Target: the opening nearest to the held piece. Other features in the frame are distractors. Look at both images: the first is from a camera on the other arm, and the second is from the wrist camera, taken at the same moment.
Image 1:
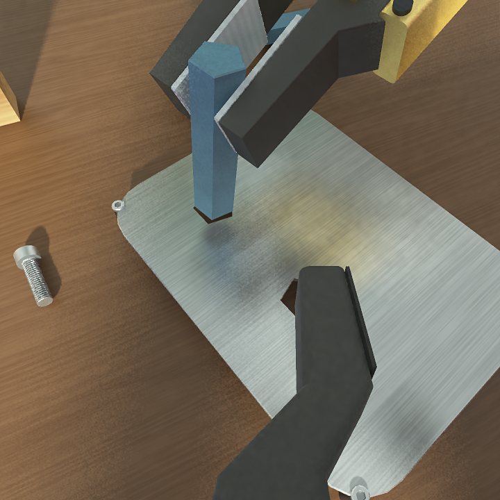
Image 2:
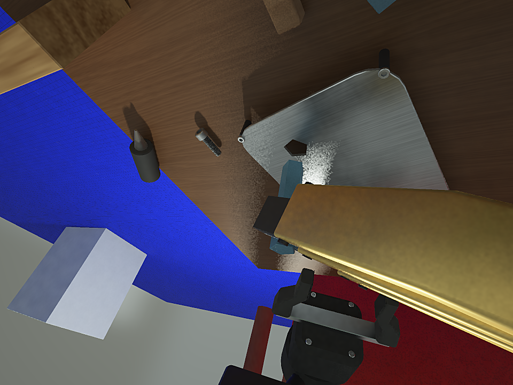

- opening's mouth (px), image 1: [214, 206]
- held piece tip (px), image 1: [214, 204]
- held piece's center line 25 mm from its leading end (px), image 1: [215, 158]
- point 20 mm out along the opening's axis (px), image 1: [210, 174]
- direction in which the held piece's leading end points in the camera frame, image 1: [-0.09, 0.50, 0.86]
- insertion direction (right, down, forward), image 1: [-0.01, 0.51, 0.86]
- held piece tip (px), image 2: [293, 166]
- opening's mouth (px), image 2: [296, 148]
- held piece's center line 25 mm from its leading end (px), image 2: [289, 196]
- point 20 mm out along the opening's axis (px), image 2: [290, 170]
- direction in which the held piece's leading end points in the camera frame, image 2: [0.18, -0.82, 0.55]
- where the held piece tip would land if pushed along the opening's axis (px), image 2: [296, 155]
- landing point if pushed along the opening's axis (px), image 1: [216, 219]

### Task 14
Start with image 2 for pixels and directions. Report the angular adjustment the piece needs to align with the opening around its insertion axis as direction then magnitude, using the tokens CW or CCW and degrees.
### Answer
CW 9

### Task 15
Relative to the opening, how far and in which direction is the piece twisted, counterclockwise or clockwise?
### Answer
It's twisted 9° counterclockwise.

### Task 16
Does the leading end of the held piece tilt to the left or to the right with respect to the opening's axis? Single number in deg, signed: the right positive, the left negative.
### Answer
-5

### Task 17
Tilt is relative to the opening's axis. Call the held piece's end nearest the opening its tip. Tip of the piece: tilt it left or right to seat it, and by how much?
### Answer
Right by 5°

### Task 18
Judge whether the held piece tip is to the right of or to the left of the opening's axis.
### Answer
right

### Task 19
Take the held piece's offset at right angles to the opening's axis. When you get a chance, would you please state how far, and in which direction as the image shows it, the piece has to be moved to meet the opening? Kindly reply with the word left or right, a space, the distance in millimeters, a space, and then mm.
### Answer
left 1 mm

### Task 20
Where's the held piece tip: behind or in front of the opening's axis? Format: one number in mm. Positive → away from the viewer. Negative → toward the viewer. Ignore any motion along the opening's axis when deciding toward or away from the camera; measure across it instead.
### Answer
6
